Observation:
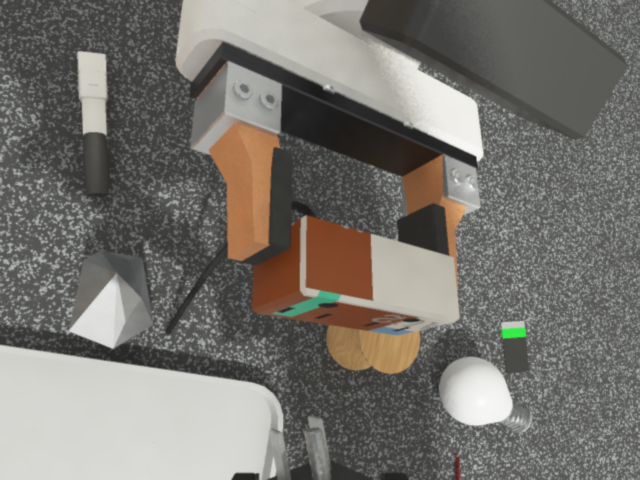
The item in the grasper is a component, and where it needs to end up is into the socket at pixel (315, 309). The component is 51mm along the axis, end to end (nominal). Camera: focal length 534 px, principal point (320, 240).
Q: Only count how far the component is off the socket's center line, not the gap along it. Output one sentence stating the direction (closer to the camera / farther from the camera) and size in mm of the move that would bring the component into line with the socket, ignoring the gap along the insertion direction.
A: Move it 13.5 mm closer to the camera.

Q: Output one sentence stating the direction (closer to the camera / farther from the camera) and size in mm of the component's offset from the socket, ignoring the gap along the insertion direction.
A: The component is 13.5 mm farther from the camera.

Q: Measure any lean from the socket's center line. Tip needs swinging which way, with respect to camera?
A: Away from the camera.

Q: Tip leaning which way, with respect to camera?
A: Toward the camera.

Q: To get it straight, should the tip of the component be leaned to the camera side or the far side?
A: Lean it 17.3° to the far side.

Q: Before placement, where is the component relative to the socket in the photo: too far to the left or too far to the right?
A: It's too far to the left.

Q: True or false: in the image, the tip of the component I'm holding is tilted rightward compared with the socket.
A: False

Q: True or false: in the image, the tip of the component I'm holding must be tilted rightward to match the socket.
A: True

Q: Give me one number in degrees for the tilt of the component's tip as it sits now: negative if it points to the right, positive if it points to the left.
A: +11.2°
